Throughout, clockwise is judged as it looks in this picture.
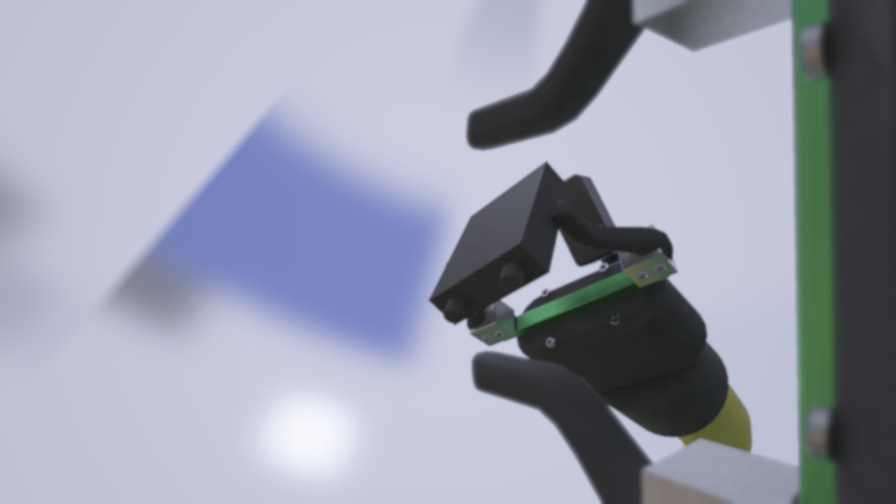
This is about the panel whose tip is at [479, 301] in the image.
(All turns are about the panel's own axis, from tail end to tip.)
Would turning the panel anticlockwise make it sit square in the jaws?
no

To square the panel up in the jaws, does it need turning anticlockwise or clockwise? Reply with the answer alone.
clockwise
